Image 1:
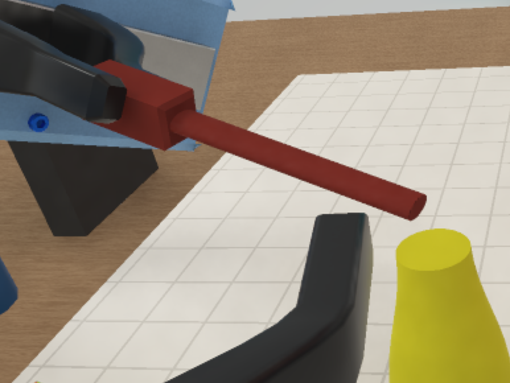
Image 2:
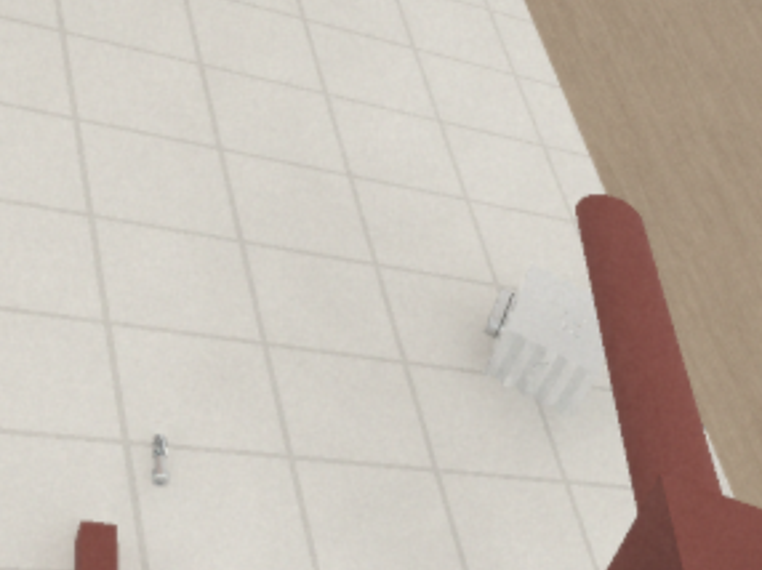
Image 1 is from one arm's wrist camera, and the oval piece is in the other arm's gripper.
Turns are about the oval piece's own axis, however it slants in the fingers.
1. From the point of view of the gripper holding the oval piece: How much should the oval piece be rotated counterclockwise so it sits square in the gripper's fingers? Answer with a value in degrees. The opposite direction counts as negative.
28

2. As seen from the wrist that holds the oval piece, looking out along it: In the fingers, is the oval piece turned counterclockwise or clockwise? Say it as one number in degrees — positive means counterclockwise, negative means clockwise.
-28

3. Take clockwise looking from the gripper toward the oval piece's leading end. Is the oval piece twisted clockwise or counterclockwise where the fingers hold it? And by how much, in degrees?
28° clockwise
